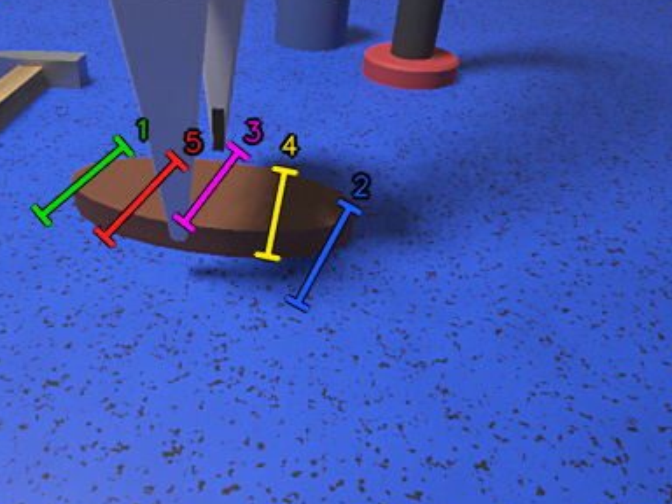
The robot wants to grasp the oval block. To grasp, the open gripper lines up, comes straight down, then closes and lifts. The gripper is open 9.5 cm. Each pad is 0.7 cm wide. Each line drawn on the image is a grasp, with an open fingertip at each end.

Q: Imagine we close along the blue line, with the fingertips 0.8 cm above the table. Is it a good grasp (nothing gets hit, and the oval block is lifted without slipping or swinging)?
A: No.
